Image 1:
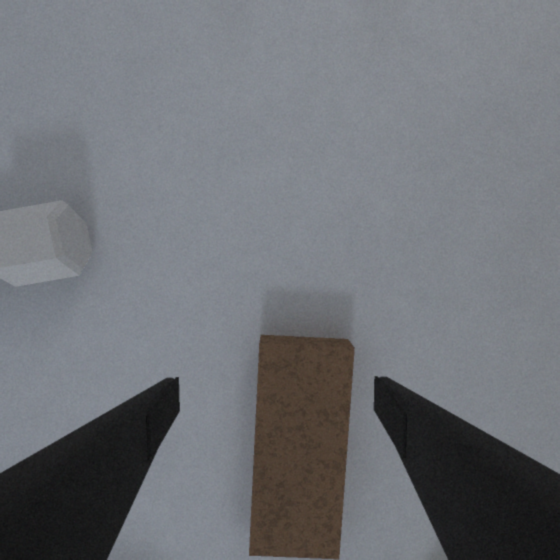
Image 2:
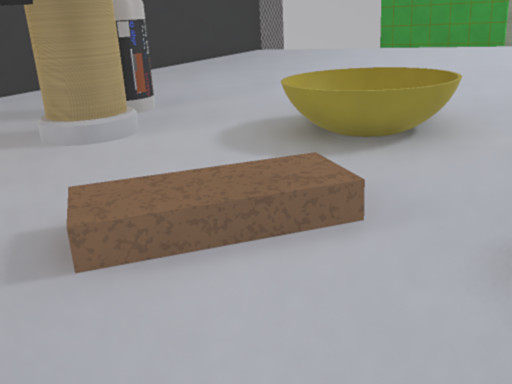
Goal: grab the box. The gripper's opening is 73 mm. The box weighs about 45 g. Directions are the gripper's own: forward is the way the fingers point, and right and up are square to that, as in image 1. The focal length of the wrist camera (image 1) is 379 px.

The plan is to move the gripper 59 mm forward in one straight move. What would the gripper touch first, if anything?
Nothing

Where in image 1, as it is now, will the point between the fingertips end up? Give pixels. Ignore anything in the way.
(276, 349)
